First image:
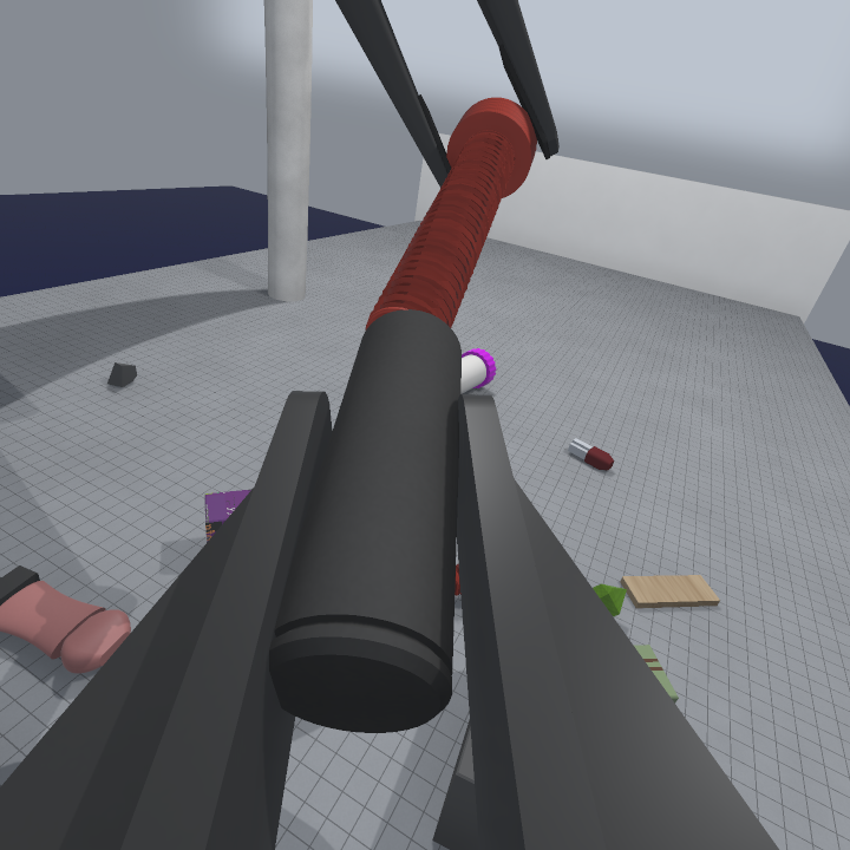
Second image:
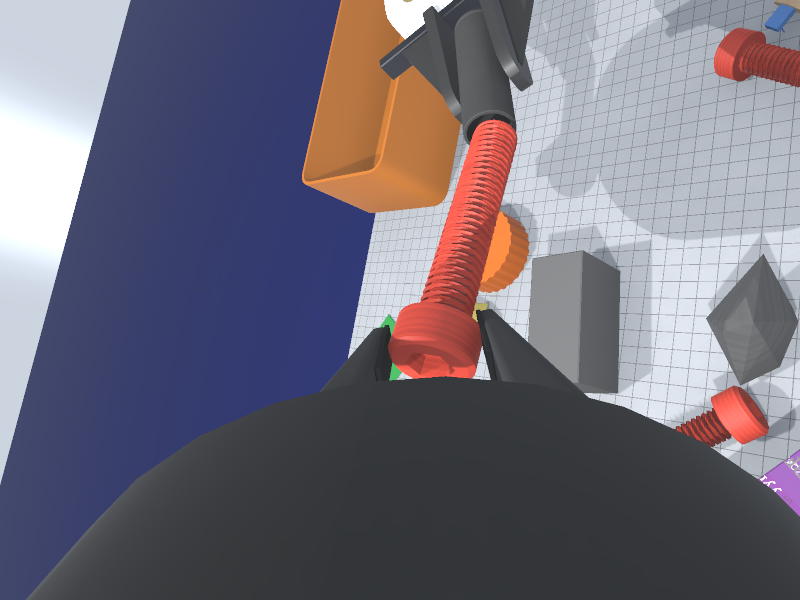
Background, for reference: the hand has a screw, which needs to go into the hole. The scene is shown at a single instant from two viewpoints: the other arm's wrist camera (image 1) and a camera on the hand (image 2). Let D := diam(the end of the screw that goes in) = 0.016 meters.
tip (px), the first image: [402, 342]
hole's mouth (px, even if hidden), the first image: [410, 354]
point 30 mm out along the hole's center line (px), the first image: [422, 285]
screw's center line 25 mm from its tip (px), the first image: [436, 269]
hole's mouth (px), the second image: [489, 131]
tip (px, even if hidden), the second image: [495, 136]
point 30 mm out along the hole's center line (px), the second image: [497, 194]
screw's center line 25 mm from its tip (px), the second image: [481, 186]
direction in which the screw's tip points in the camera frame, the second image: [0.28, -0.80, 0.53]
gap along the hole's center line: 0.40 cm
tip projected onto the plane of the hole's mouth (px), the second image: [494, 128]
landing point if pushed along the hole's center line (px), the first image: [399, 353]
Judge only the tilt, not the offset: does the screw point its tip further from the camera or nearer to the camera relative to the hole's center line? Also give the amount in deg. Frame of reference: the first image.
13° further
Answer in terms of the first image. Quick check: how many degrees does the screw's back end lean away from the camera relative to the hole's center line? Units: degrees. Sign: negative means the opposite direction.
-13
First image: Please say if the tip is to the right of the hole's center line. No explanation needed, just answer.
no
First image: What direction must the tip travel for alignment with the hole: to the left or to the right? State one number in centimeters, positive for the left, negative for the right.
-0.21
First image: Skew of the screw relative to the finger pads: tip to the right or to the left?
left
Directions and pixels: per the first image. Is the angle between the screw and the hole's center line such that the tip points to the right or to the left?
left
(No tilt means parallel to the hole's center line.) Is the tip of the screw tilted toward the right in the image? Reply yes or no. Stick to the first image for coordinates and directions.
no
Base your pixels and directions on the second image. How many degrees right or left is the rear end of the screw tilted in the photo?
15° left.
